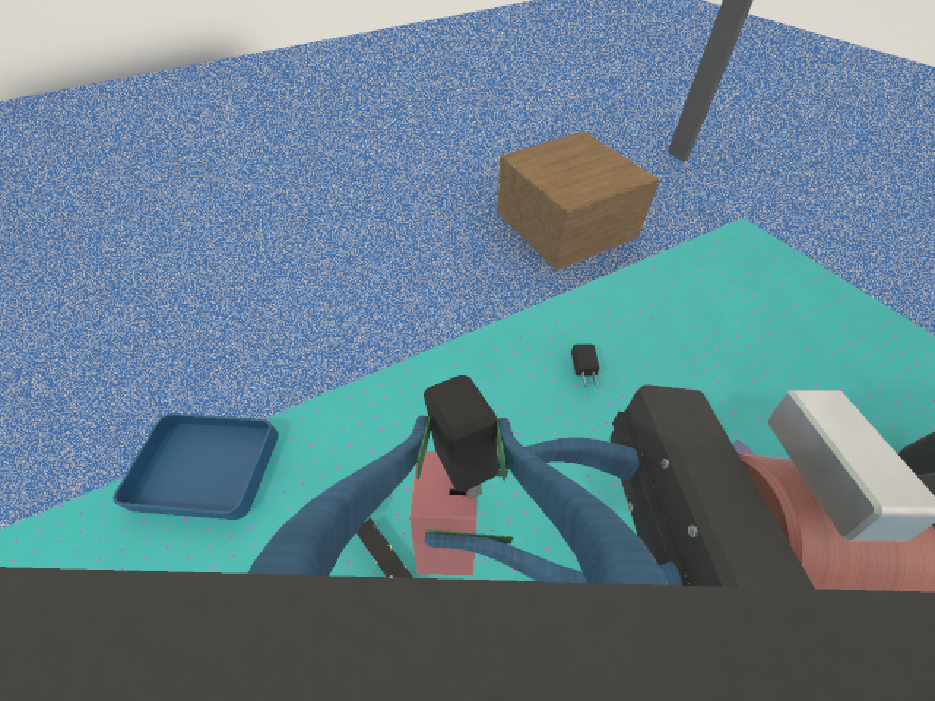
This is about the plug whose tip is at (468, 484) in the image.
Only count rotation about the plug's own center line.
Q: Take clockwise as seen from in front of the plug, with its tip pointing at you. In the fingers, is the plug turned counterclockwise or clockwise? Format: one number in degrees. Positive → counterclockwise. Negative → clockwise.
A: -26
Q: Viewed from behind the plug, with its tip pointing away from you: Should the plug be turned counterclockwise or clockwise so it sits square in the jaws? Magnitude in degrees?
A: 26 degrees clockwise
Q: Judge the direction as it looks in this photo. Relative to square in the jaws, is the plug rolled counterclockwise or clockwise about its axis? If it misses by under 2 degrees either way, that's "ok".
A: Counterclockwise
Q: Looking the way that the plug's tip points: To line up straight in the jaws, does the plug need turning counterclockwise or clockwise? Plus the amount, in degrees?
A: 26 degrees clockwise
